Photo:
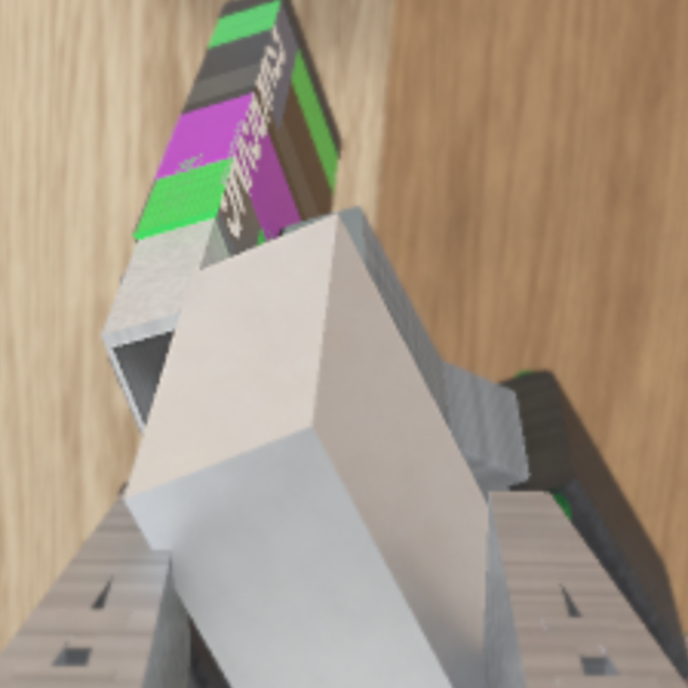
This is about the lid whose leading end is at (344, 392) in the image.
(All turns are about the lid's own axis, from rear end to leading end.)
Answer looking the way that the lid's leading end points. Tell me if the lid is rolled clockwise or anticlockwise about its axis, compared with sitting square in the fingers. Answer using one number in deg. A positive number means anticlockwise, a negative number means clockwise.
26
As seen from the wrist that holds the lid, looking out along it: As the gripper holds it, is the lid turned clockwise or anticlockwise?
anticlockwise
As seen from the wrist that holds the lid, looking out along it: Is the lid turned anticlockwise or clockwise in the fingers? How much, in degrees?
26 degrees anticlockwise
